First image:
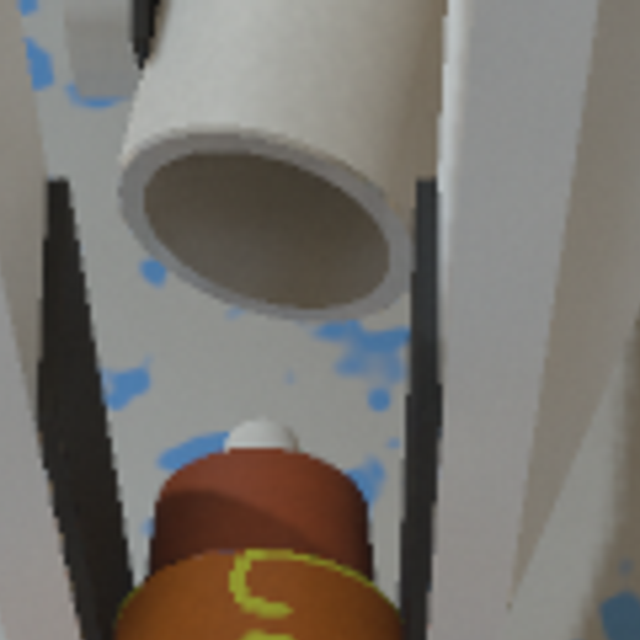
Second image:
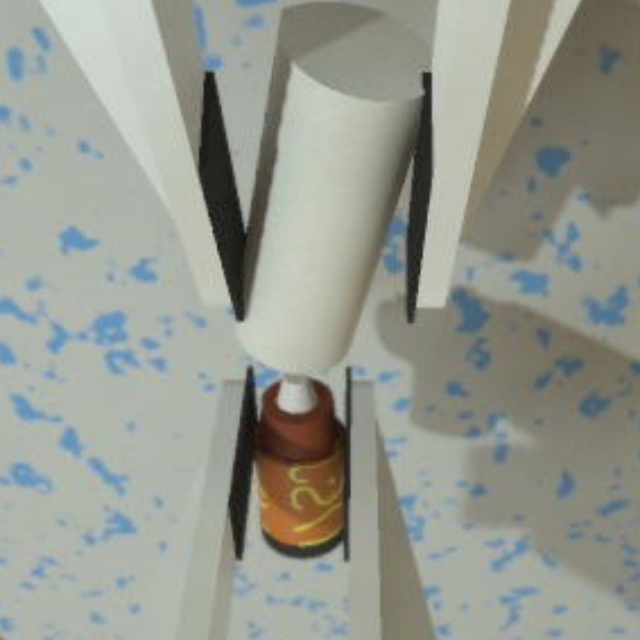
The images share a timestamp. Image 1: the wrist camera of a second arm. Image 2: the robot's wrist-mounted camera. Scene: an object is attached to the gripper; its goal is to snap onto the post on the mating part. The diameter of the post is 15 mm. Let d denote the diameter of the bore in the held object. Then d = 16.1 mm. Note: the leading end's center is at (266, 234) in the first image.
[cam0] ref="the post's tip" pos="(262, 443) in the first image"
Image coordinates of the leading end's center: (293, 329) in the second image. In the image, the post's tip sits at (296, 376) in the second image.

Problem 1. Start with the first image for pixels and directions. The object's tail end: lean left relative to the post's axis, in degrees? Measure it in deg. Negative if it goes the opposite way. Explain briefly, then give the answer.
Leading end at (266, 234)
10 mm back along its center line: (301, 89)
If it were straight, that would be at (268, 106)
The difference has a component of 33.1 px right
At about 15.52 px/mm, that's 33.1 / 15.52 = 2.1 mm
Its tail end leans asin(2.1 / 10) = 12° that way, so its leading end points left
Answer: -12
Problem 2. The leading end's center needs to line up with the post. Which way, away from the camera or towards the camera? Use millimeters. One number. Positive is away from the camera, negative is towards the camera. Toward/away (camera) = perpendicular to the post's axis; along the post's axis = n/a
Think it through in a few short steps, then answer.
The first image: leading end at (266, 234), post at (262, 443)
The second image: leading end at (293, 329), post at (296, 376)
Let g be the gap along the axis, d the offset away from the first image's camera, and s the offset to the right in the first image
s ≈ 0.1 mm
In the first image it looks 12.4 mm out along the axis: 0.8 g - 0.6 d = 12.4
In the second image it looks 7.9 mm out along the axis: 0.78 g + 0.62 d - 0.03 s = 7.9
Solving: g = 12.9 mm, d = -3.5 mm
Answer: 3.5
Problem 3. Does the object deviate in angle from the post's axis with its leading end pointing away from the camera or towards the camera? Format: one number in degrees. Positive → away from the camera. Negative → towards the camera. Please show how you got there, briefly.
Leading end at (266, 234)
10 mm back along its center line: (301, 89)
If it were straight, that would be at (268, 106)
The difference has a component of 22.8 px towards the camera
At about 12.49 px/mm, that's 22.8 / 12.49 = 1.8 mm
Its tail end leans asin(1.8 / 10) = 10° that way, so its leading end points away from the camera
Answer: 10
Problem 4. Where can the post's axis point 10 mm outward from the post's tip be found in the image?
(264, 311)
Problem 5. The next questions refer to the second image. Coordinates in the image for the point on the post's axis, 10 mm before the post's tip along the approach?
(293, 330)
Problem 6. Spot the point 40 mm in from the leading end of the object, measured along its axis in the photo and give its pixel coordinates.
(344, 117)
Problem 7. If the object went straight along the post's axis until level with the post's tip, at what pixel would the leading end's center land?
(296, 389)
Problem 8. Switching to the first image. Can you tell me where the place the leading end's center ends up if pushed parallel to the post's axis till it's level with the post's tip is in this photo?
(264, 406)
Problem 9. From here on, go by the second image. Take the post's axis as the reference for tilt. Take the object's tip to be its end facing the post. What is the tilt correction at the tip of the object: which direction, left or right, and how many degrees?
Right, 12°
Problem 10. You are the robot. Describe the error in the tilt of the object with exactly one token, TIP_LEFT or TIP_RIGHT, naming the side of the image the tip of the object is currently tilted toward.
TIP_LEFT
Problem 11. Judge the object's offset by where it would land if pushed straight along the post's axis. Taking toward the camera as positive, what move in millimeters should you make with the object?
-3.5 mm
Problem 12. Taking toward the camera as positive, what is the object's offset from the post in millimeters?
3.5 mm
